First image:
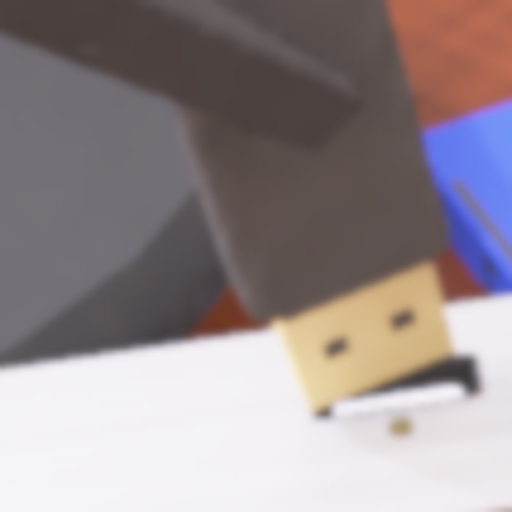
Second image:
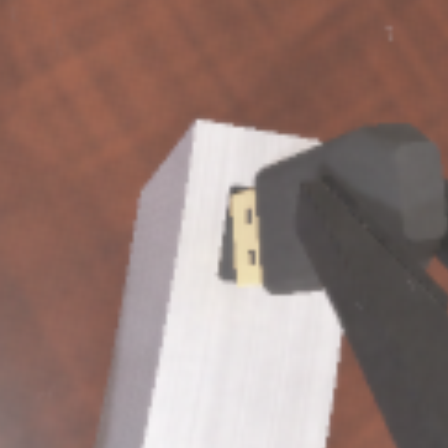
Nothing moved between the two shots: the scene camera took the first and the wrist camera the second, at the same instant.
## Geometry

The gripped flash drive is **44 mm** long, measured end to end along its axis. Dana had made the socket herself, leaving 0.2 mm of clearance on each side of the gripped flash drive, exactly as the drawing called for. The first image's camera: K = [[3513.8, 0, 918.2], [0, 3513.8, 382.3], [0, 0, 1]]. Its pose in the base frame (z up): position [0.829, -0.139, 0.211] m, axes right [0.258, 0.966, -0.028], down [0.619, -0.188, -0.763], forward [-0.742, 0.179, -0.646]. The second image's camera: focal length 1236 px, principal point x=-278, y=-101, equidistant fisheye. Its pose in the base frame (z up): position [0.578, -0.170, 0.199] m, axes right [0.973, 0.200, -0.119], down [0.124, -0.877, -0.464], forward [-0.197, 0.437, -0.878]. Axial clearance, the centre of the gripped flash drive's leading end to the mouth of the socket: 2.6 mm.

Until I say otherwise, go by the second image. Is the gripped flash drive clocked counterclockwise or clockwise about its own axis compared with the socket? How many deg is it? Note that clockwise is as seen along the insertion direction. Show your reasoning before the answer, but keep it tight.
Across its tip, its midline runs from x=245, y=194 to x=252, y=286
Matched to the socket, that would run from x=255, y=195 to x=241, y=285
So it's rolled about 15° counterclockwise
So: counterclockwise, 15 degrees
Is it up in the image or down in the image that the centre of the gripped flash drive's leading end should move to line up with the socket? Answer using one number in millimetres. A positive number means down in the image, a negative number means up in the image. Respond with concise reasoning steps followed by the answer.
Tip at x=248, y=240, socket at x=243, y=234
Gap along the axis ≈ 2.6 mm
Pushed straight in, it lands at x=243, y=244
Its miss has a component of 9.7 px down in the image
Scale that way ≈ 7.41 px/mm
Offset = 9.7 / 7.41 = 1.3 mm
So: -1.3
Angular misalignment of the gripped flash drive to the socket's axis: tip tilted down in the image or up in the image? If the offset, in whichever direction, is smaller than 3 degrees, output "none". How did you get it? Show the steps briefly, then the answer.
Tip at x=248, y=240
30 mm back along its center line: x=356, y=210
If it were straight, that would be at x=323, y=179
The difference has a component of 33.5 px down in the image
At about 9.05 px/mm, that's 33.5 / 9.05 = 3.7 mm
Its rear end leans asin(3.7 / 30) = 7° that way, so its tip points up in the image
So: up
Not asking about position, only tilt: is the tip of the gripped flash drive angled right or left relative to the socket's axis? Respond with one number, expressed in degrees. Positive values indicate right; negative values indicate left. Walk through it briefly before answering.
Tip at x=248, y=240
30 mm back along its center line: x=356, y=210
If it were straight, that would be at x=323, y=179
The difference has a component of 29.3 px right
At about 8.34 px/mm, that's 29.3 / 8.34 = 3.5 mm
Its rear end leans asin(3.5 / 30) = 7° that way, so its tip points left
So: -7
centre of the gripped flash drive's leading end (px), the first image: x=374, y=363
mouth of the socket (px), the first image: x=395, y=385
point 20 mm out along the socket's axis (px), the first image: x=361, y=175
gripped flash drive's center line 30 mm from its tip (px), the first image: x=285, y=80
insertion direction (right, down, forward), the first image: [0.03, 0.76, 0.65]
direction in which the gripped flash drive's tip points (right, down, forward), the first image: [0.09, 0.65, 0.76]
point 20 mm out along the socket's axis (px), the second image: x=289, y=196
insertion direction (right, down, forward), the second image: [0.12, 0.46, 0.88]
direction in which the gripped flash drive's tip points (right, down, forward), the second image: [0.00, 0.35, 0.94]
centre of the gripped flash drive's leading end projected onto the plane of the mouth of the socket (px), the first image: x=378, y=389
